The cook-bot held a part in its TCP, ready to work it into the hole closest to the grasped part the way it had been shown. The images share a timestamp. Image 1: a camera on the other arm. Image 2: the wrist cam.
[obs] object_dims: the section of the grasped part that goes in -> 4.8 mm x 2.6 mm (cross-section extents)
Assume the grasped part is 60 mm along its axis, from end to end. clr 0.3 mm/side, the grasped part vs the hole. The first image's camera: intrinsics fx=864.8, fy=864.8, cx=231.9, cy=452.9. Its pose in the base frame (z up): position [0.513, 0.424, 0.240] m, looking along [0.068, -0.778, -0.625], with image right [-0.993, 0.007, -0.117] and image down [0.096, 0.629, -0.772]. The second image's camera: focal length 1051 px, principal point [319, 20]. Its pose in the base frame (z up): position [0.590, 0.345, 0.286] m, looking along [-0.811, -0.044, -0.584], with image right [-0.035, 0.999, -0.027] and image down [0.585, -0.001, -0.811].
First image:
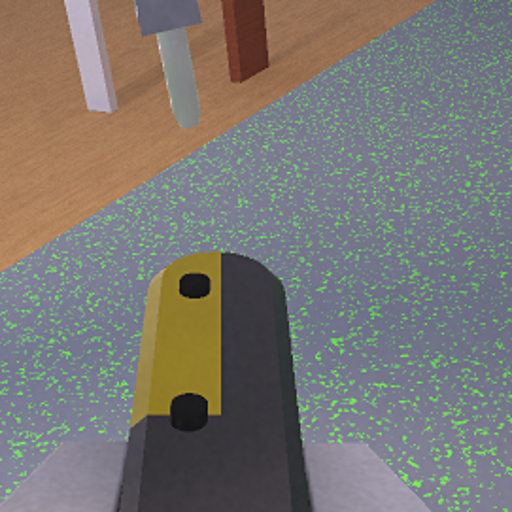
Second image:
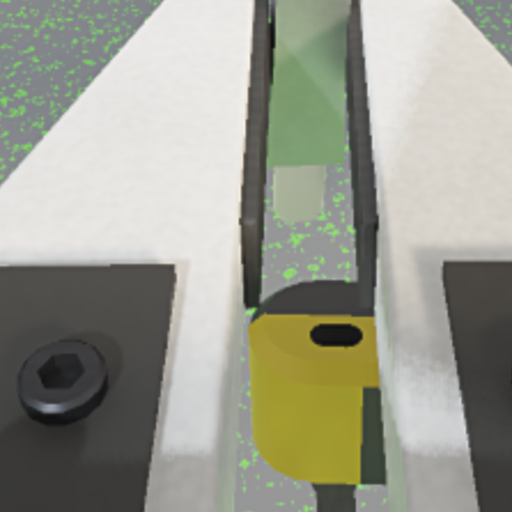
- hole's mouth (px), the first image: [194, 285]
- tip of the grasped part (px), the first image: [188, 120]
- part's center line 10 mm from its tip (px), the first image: [166, 11]
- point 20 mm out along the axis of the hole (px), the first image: [192, 90]
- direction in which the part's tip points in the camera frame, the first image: [0.16, 0.71, 0.68]
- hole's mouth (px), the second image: [336, 335]
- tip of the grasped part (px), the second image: [297, 214]
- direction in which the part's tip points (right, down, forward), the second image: [-0.05, 0.78, 0.62]
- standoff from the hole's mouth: 1.59 cm
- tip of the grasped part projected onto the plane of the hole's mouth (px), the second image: [298, 338]
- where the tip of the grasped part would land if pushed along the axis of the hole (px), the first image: [190, 267]
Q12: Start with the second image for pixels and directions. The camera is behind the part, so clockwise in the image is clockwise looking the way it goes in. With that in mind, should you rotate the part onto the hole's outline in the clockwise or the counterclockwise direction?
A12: Rotate it in the clockwise direction.
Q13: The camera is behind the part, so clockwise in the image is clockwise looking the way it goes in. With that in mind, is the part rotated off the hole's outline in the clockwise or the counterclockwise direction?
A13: It's rotated off in the counterclockwise direction.
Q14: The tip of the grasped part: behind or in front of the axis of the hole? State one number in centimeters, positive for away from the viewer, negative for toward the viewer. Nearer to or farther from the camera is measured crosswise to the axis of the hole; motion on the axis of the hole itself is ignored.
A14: -0.04
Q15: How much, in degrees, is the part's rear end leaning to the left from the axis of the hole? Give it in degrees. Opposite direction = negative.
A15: -3
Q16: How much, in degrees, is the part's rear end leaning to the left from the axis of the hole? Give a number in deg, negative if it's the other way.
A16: -3
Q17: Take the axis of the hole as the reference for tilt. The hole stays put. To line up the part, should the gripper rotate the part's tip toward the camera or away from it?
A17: Rotate the tip 10° toward the camera.
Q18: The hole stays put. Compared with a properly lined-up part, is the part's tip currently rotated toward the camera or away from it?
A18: The tip is rotated 10° away from the camera.
